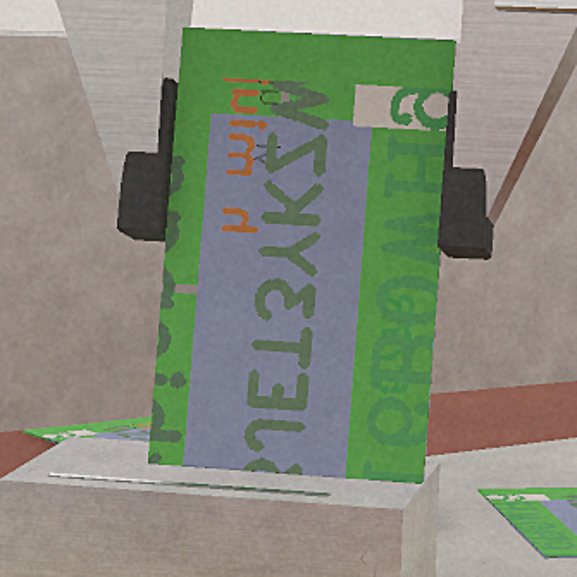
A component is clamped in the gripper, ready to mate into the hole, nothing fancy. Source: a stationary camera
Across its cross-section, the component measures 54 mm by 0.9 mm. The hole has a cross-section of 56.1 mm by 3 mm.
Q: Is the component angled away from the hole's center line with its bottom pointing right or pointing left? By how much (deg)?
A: 3° left

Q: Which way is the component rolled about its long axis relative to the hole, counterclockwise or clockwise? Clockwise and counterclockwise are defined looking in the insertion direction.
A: counterclockwise

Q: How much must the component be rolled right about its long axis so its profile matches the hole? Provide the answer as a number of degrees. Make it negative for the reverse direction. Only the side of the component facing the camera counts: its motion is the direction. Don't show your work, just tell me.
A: -2

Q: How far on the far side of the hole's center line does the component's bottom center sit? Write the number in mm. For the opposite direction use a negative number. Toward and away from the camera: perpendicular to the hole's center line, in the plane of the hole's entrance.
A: -4.5

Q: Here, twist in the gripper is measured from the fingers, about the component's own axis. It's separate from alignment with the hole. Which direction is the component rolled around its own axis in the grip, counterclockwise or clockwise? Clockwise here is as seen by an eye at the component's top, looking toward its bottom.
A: counterclockwise

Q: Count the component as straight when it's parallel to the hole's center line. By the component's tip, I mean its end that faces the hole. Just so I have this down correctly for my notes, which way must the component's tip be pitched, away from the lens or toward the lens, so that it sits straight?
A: Away

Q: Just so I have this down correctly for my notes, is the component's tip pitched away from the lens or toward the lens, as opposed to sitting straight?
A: Toward

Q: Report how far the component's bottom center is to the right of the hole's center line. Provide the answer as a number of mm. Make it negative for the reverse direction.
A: 18.8

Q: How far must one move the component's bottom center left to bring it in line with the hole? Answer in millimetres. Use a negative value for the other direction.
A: 18.8

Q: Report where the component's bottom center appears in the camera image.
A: (284, 473)

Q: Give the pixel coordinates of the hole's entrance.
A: (187, 484)

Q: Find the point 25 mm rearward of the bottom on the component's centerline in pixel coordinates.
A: (294, 344)

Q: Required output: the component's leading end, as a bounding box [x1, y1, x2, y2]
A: [154, 464, 416, 483]

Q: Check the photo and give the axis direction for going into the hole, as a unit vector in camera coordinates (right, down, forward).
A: [-0.04, 0.99, 0.15]

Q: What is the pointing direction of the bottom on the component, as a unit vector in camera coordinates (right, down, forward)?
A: [-0.07, 1.00, -0.06]

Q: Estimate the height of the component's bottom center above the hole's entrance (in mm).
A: 3.6

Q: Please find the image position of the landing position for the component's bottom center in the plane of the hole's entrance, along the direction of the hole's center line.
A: (284, 492)

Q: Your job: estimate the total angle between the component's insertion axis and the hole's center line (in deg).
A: 13
